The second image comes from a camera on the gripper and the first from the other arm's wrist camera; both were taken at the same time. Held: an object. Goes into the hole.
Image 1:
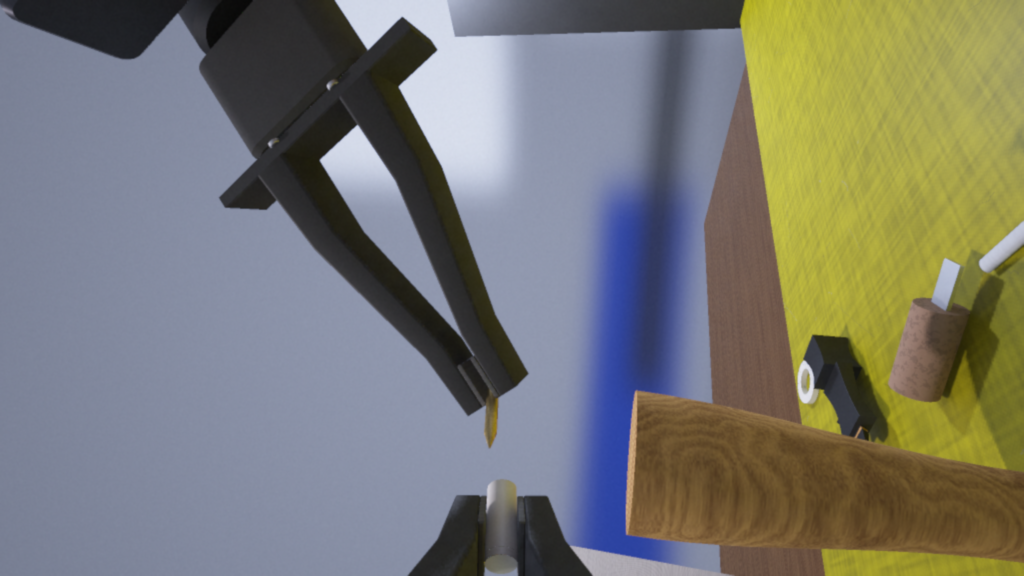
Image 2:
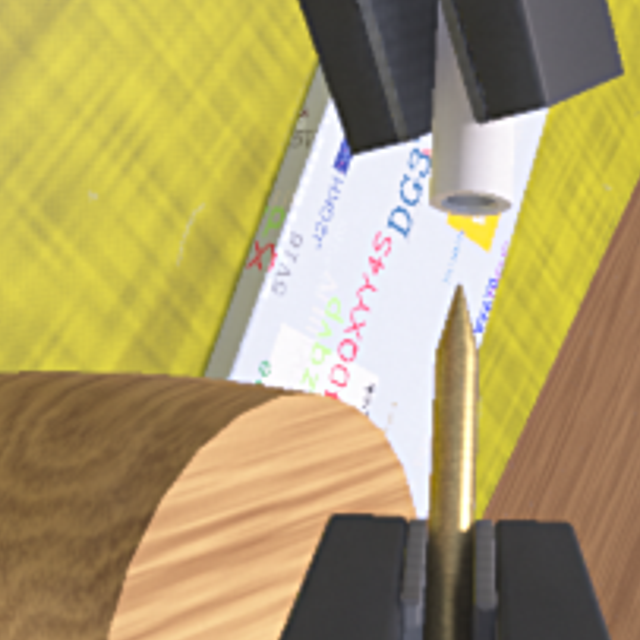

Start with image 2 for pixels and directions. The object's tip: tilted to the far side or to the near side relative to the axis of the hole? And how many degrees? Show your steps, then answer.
If it were straight, the object would be seen about 75° from end-on
It's seen about 77° from end-on
Its rear end leans 77 - 75 = 2° to the far side, so its tip points to the near side
Final answer: near side, 2°
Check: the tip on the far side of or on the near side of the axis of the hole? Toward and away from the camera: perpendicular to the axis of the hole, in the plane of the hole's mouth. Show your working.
Image 2: tip at [459, 284], hole at [470, 204]
Image 1: tip at [489, 447], hole at [502, 488]
Let g be the gap along the axis, d the offset away from image 2's camera, and s the offset to the right in image 2
s ≈ -0.8 mm
In image 2 it looks 8.0 mm out along the axis: 0.95 g + 0.3 d = 8.0
In image 1 it looks 12.4 mm out along the axis: 0.79 g - 0.48 d - 0.39 s = 12.4
Solving: g = 10.8 mm, d = -7.5 mm
Final answer: near side
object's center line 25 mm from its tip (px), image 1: [492, 397]
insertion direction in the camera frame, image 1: [0.01, 0.50, -0.87]
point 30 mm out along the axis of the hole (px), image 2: [458, 501]
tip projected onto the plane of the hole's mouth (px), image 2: [464, 180]
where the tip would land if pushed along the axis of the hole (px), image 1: [488, 474]
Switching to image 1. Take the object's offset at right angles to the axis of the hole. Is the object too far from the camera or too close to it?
Too close to the camera, by 6.3 mm.
